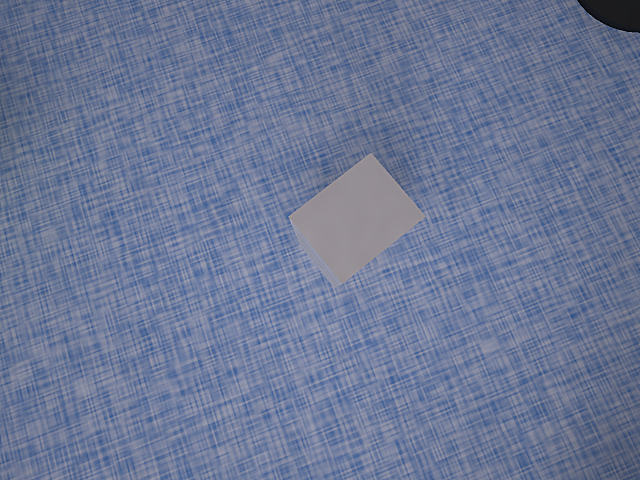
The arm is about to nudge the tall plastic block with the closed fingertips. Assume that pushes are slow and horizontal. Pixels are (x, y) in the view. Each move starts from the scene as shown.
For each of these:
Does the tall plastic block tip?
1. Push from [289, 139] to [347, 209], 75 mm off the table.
Yes.
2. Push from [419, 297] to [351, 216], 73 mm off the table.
Yes.
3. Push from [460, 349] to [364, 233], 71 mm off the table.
Yes.
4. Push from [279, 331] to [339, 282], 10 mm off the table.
No.
